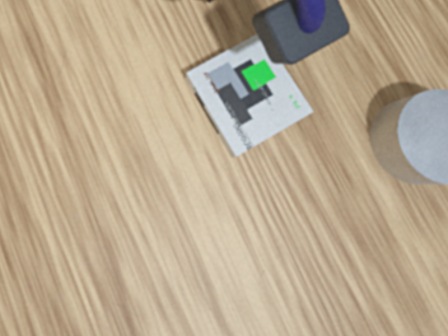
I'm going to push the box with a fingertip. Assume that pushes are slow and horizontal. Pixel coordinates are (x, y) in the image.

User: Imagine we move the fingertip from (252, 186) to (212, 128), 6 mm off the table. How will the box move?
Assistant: It slides, and turns clockwise by about 25° (seen from above).
